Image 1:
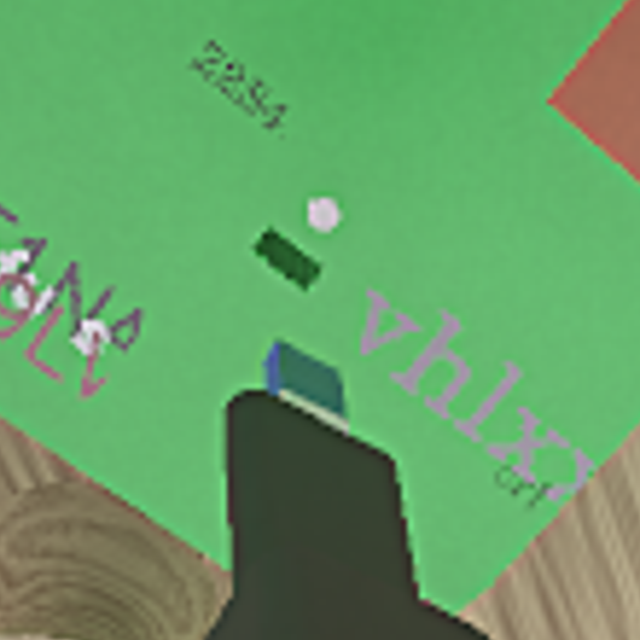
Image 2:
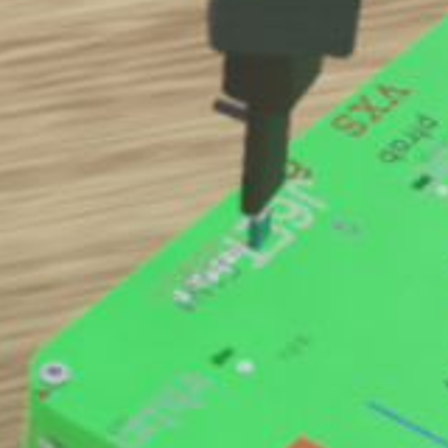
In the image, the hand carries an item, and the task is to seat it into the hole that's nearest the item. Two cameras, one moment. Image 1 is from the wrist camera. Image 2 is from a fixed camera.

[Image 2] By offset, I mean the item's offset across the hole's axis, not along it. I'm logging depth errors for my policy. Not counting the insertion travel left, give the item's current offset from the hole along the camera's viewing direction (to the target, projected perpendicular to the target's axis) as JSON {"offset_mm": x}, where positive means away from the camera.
{"offset_mm": -1.4}
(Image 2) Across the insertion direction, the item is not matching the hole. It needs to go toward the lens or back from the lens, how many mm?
Back from the lens, 1.4 mm.
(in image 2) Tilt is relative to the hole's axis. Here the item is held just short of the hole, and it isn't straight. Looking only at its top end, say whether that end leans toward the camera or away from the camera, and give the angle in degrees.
Toward the camera, 6°
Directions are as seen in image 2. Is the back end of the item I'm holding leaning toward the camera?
Yes.
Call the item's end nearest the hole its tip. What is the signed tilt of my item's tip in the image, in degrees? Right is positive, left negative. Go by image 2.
3°
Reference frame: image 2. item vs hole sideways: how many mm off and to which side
2.7 mm, right
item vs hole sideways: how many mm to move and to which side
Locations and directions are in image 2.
2.7 mm, left
